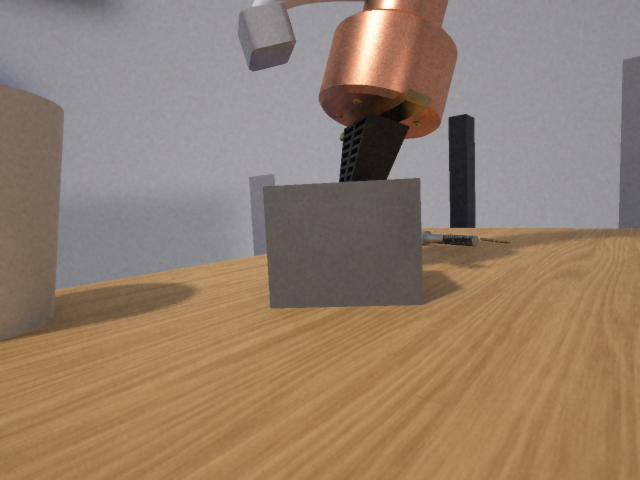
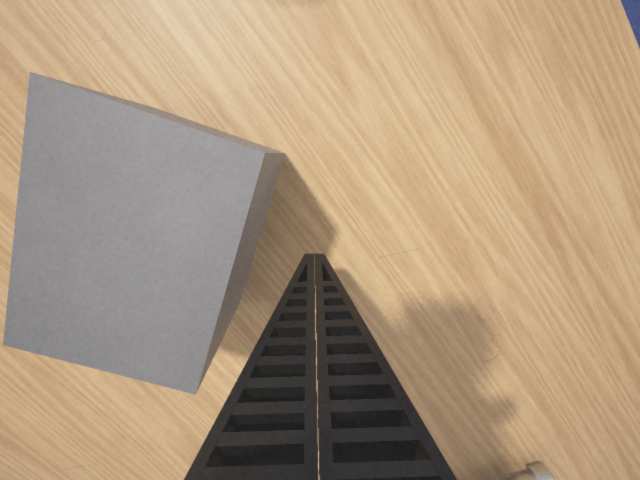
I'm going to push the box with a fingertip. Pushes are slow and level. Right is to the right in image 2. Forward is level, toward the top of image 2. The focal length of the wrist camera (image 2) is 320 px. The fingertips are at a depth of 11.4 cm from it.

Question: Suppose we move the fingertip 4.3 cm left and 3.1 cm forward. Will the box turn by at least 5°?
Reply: Yes
